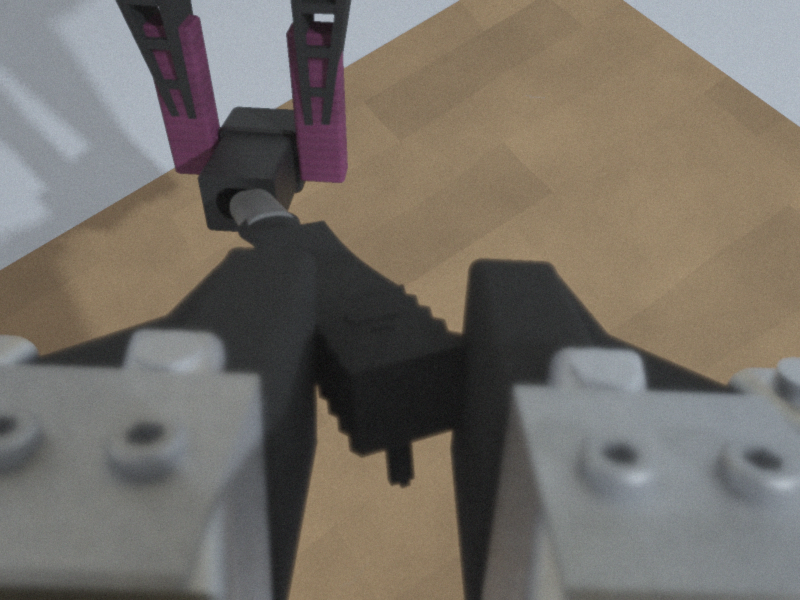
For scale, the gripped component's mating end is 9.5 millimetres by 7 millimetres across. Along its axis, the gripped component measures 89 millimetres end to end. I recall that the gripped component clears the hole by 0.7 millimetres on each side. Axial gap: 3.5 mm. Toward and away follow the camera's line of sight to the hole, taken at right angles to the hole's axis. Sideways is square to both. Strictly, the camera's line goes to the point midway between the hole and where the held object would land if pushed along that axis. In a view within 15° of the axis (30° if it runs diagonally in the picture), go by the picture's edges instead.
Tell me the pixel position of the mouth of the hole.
(239, 205)
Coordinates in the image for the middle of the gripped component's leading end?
(251, 205)
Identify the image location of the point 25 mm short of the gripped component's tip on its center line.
(276, 235)
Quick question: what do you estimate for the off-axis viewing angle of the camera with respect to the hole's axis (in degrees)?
36°
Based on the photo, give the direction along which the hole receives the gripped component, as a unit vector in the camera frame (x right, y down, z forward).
[0.07, -0.64, 0.77]
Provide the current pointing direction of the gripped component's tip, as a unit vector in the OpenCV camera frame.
[-0.38, -0.33, 0.86]
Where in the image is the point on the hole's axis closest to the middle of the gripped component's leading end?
(235, 214)
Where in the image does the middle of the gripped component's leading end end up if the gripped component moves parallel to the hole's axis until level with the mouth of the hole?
(255, 197)
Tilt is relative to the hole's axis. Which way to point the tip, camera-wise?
Toward the camera.
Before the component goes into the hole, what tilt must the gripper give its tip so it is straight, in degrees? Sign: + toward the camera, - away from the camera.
+29°
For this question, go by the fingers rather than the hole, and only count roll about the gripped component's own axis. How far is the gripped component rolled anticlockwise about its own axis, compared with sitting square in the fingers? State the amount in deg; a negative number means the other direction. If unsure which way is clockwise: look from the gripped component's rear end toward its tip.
7
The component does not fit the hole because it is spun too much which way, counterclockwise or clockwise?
counterclockwise
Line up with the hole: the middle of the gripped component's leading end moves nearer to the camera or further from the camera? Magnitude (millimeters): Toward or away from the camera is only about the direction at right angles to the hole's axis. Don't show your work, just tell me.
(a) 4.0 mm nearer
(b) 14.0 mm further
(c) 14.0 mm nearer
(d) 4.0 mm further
d
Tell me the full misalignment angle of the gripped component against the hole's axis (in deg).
32°
